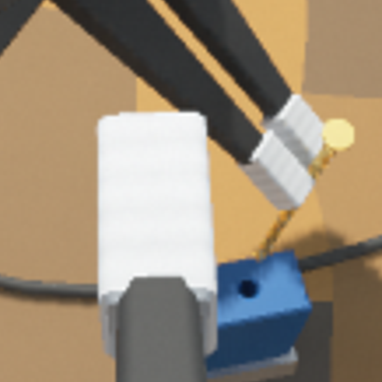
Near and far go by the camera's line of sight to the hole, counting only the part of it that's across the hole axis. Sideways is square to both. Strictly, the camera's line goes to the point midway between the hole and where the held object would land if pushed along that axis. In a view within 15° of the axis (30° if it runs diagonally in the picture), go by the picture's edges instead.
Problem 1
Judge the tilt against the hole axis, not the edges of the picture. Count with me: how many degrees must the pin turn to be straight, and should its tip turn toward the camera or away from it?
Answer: 8 degrees, toward the camera.

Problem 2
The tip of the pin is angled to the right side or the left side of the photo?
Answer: It is angled to the left side.
